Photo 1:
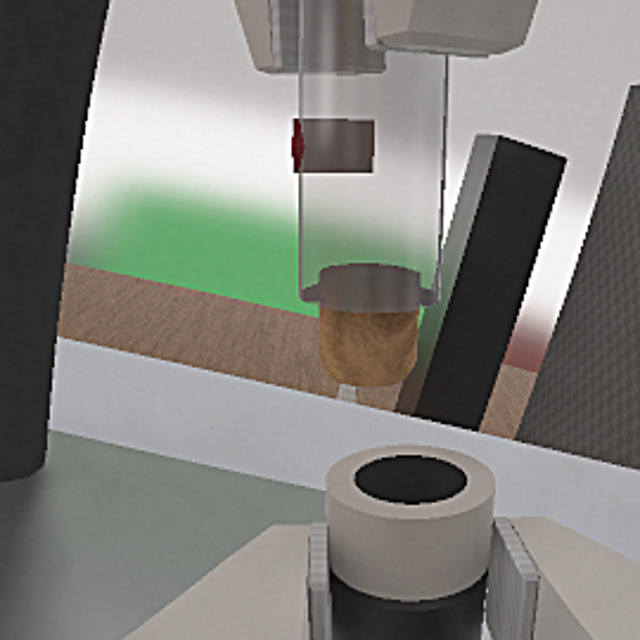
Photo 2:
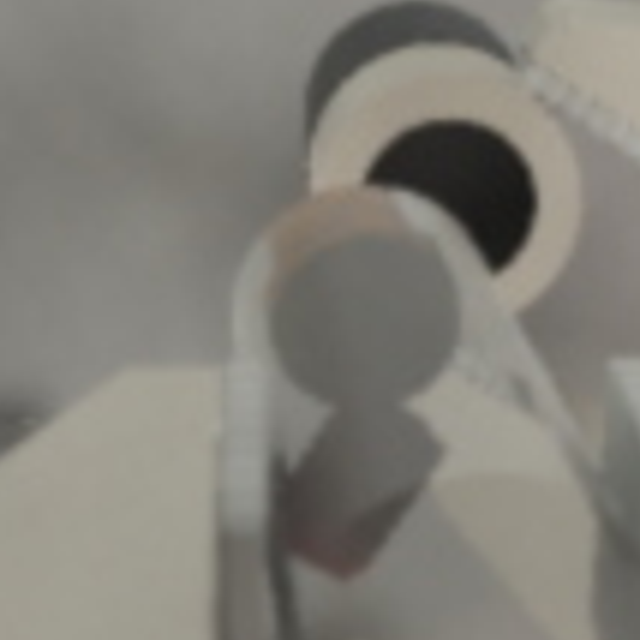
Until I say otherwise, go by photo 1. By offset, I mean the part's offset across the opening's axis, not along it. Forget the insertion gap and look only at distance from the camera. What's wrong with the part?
Too far from the camera.

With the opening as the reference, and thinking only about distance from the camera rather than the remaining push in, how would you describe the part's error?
Further from the camera than the target

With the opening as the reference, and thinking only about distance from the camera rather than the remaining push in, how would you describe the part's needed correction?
Closer to the camera

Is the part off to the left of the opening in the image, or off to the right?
It's off to the left.

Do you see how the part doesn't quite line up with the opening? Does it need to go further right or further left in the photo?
It needs to go further right.

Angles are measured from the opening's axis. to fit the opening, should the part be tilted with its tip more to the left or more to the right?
right

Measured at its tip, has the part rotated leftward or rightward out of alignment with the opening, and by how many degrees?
Leftward, 2°

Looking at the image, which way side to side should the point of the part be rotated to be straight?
Right

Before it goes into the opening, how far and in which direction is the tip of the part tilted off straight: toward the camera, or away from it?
3° away from the camera

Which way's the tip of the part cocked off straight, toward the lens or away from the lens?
Away

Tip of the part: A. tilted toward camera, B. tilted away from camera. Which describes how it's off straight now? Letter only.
B
